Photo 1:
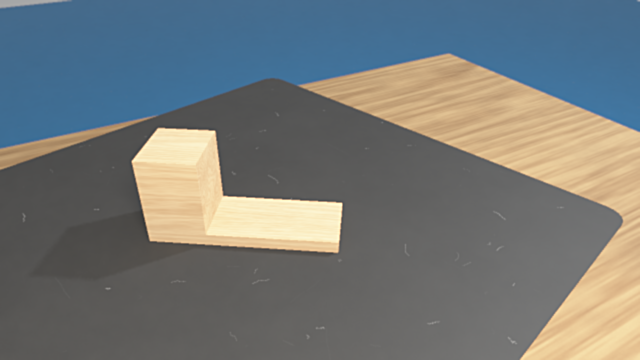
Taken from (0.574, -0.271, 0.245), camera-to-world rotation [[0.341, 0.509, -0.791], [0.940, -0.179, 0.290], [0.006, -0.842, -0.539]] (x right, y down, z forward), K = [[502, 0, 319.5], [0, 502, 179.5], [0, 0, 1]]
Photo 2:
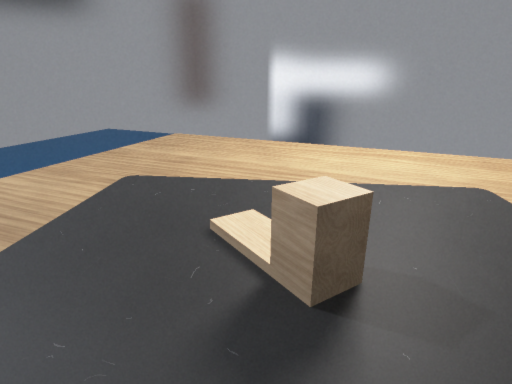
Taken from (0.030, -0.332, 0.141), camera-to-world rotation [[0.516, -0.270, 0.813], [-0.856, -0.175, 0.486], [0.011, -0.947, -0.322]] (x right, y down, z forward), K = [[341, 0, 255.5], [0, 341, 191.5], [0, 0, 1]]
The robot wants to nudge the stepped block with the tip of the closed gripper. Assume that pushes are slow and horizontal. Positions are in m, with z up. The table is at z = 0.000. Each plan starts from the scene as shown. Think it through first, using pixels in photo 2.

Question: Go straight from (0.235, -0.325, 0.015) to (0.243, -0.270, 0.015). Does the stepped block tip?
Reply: Center of mass: (302, 236)
Path: (413, 293) to (332, 262)
The push is 0.015 m up, and the edge of the base is 0.078 m past the center of mass.
Tipping takes table friction over about 5.2, and most tables have less.
Answer: No.

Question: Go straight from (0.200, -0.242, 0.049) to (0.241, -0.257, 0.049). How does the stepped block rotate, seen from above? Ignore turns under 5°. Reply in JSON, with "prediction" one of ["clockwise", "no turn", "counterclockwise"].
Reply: Center of mass: (302, 236)
Path: (271, 232) to (317, 216)
Looking along the push, its line passes 0.014 m right of the center of mass.
Pushing on the right turns it counterclockwise.
Answer: {"prediction": "counterclockwise"}

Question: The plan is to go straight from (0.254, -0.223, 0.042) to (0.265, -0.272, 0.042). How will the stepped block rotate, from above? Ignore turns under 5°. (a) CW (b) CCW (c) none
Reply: Center of mass: (302, 236)
Path: (282, 209) to (348, 218)
Looking along the push, its line passes 0.012 m left of the center of mass.
Pushing on the left turns it clockwise.
Answer: a

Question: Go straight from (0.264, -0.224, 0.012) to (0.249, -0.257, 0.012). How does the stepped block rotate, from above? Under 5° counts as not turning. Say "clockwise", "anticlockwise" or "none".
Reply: Center of mass: (302, 236)
Path: (288, 239) to (318, 257)
Looking along the push, its line passes 0.008 m left of the center of mass.
Pushing on the left turns it clockwise.
Answer: clockwise

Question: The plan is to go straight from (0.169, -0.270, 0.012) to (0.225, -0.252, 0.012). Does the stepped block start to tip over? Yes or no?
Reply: Center of mass: (302, 236)
Path: (287, 328) to (299, 270)
The push is 0.012 m up, and the edge of the base is 0.029 m past the center of mass.
Tipping takes table friction over about 2.4, and most tables have less.
Answer: No
